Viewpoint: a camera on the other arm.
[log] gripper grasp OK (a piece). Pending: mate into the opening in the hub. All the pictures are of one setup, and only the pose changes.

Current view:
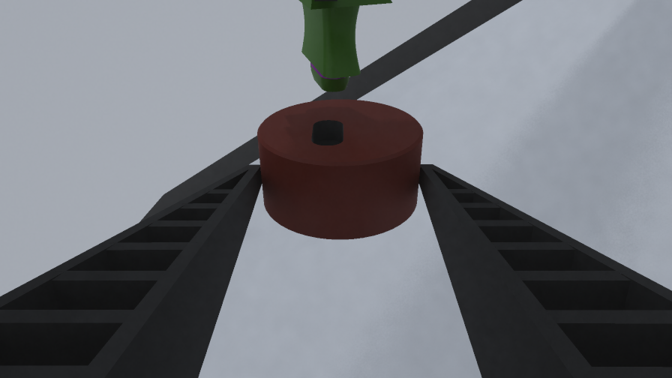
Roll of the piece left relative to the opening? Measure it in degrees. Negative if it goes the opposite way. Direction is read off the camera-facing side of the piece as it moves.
-18

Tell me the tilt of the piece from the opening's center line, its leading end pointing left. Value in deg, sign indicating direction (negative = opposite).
0

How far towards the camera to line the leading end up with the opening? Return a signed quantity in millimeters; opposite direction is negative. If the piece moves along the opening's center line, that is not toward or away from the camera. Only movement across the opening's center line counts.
+12.5

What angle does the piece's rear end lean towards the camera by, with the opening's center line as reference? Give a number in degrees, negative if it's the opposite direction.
+2

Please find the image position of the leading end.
[329, 83]

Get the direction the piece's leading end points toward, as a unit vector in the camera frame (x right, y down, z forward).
[0.01, 0.85, 0.53]

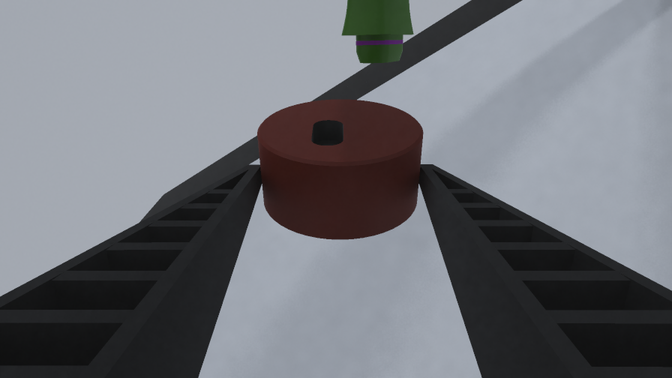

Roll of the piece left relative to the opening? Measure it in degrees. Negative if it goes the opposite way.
+24

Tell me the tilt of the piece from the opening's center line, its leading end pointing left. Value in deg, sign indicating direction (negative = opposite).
-1

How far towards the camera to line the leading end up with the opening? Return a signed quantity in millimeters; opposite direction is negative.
-2.3

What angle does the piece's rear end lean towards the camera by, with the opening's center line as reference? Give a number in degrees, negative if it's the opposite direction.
-13

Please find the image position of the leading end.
[380, 61]

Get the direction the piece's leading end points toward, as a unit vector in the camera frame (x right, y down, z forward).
[0.03, 0.96, 0.29]

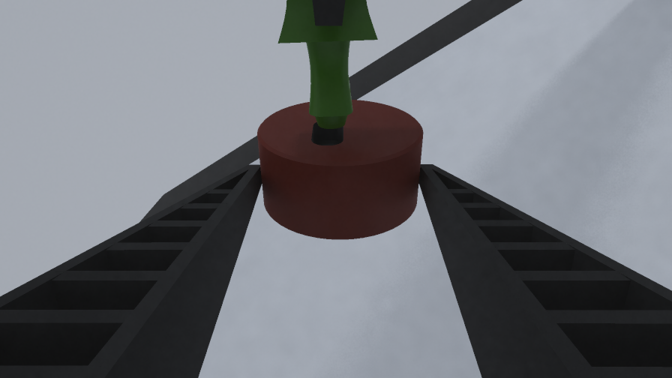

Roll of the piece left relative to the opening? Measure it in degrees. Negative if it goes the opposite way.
-1

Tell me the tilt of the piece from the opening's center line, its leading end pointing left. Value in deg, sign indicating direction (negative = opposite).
-1

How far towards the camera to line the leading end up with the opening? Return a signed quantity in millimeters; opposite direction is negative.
-4.2

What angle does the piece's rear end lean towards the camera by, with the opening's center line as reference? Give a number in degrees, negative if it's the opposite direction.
+3

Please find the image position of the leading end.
[331, 116]

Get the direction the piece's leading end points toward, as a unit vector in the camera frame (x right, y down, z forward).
[0.03, 0.84, 0.54]

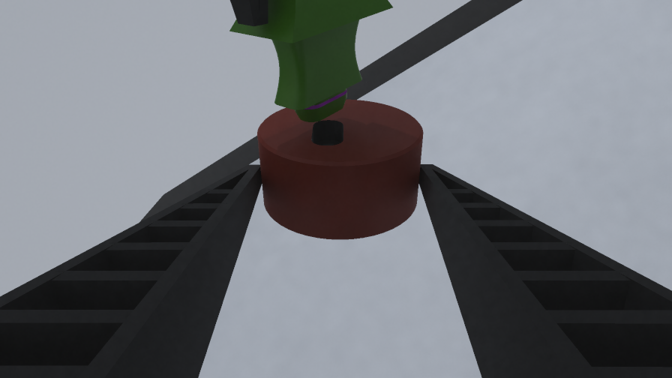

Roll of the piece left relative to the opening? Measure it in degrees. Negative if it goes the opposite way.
+37

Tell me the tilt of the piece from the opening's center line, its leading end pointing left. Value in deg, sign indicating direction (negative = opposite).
-2

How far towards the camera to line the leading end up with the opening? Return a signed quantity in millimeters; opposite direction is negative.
+2.8

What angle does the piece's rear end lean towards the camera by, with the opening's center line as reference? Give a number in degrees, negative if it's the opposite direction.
+2

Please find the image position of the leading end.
[321, 111]

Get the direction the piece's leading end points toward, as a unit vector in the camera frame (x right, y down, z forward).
[0.03, 0.85, 0.53]

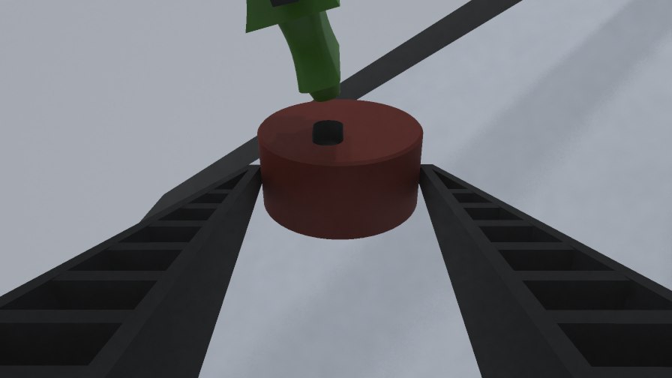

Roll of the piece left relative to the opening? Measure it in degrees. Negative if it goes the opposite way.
0

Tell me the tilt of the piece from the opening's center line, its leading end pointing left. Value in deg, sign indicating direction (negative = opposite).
-15

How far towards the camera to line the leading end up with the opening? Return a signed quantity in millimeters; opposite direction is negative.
0.0

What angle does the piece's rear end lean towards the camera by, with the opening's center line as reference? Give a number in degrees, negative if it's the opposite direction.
+7

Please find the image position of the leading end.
[327, 88]

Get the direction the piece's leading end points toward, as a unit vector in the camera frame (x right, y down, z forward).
[0.26, 0.77, 0.58]

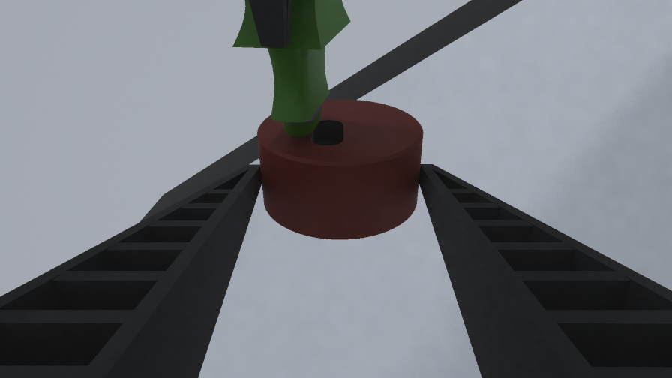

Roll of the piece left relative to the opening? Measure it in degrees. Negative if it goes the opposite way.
+10

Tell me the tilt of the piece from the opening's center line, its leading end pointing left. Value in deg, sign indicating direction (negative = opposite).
0

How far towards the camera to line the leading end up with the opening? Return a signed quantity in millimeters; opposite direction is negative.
+0.4

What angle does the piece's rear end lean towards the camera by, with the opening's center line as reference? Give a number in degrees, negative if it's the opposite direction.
-2

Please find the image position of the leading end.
[303, 126]

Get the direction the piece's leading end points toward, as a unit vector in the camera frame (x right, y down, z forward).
[0.01, 0.89, 0.46]
